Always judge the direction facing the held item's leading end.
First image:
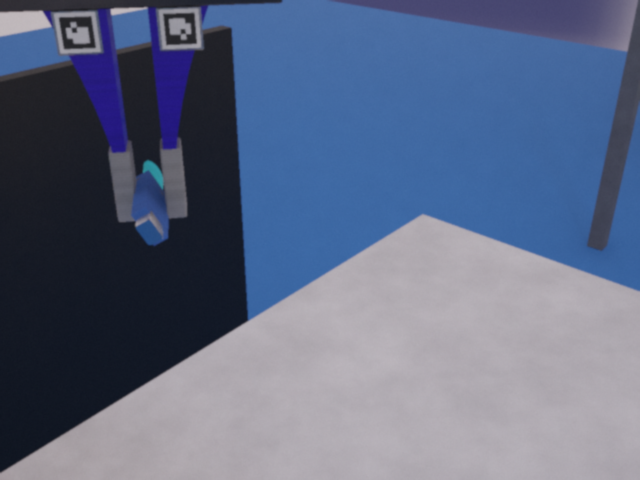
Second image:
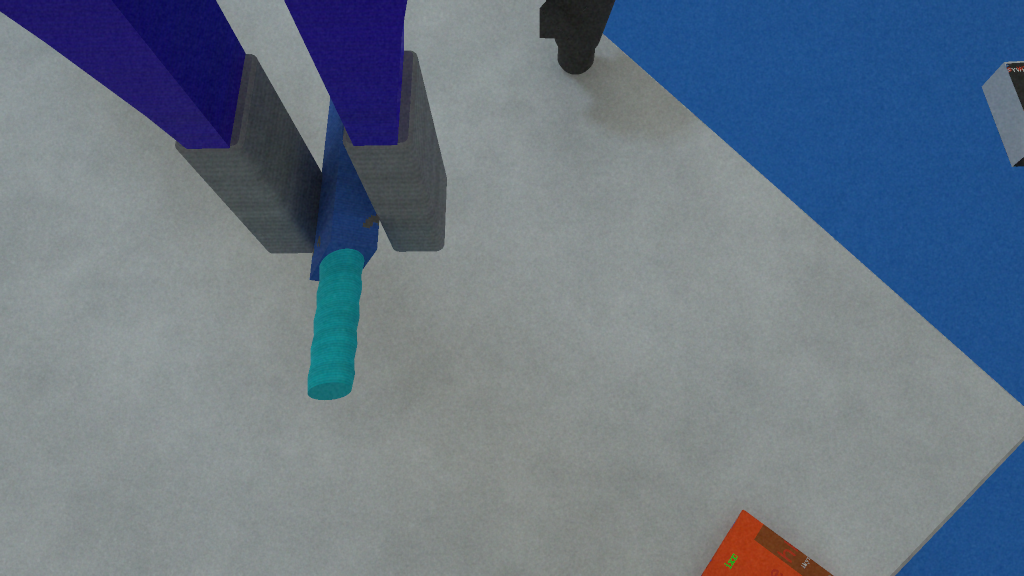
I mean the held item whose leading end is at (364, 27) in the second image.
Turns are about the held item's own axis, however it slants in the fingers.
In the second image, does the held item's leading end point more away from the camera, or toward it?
away
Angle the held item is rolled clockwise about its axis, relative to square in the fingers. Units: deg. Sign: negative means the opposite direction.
-27
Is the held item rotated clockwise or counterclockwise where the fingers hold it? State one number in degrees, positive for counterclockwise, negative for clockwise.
27
